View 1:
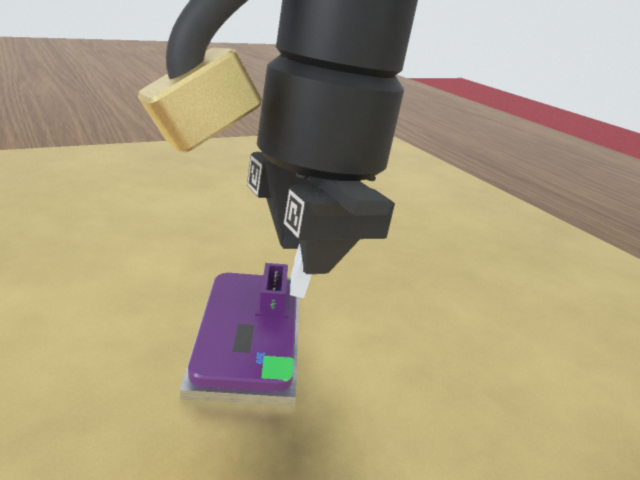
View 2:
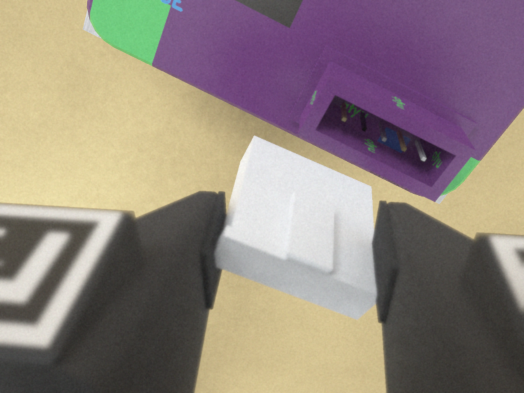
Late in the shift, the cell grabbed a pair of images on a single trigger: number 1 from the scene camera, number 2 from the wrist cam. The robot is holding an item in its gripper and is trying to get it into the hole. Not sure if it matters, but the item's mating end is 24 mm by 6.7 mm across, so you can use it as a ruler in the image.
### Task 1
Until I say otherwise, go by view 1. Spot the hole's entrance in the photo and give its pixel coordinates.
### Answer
(275, 277)

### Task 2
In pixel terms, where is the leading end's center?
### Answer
(297, 285)

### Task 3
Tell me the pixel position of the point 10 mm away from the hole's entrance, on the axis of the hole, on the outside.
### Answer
(276, 260)

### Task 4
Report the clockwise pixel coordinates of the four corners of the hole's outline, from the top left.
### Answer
(269, 265), (283, 266), (281, 291), (266, 290)

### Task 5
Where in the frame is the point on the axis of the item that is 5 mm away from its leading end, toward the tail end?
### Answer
(300, 276)

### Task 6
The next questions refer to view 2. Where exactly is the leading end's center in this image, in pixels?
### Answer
(306, 172)

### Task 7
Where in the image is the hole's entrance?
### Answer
(385, 142)

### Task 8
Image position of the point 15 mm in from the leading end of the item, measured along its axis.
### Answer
(300, 231)

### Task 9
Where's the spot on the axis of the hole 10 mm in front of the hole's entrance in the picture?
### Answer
(390, 167)

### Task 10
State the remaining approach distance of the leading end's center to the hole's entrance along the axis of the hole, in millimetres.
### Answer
2.4 mm

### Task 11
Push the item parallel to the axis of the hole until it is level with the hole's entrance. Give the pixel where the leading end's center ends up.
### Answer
(306, 167)

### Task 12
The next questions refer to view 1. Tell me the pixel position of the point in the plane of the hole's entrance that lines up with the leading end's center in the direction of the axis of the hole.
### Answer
(296, 290)

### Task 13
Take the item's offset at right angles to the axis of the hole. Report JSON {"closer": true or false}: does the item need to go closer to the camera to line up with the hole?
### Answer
{"closer": false}

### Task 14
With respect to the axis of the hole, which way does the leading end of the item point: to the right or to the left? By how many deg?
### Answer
11.5 degrees left

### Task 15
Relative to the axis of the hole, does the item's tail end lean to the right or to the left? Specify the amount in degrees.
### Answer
11.5 degrees right

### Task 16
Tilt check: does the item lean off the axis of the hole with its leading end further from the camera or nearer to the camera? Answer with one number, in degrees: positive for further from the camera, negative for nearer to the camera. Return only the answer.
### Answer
-5.5

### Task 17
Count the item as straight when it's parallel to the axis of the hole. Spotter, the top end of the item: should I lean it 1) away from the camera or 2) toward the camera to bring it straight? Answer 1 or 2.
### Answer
2

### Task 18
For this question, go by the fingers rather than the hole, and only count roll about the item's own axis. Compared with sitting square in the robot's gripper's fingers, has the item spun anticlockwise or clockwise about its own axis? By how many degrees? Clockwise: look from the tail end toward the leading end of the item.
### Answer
24.3 degrees clockwise

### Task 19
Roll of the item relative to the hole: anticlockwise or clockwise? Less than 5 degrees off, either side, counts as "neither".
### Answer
neither

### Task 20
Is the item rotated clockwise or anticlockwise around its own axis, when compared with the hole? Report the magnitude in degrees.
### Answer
0.5 degrees clockwise

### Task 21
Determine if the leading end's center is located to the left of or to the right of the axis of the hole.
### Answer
right

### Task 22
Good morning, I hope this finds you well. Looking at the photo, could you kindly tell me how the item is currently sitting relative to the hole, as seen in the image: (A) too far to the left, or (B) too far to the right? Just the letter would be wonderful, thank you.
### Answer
B
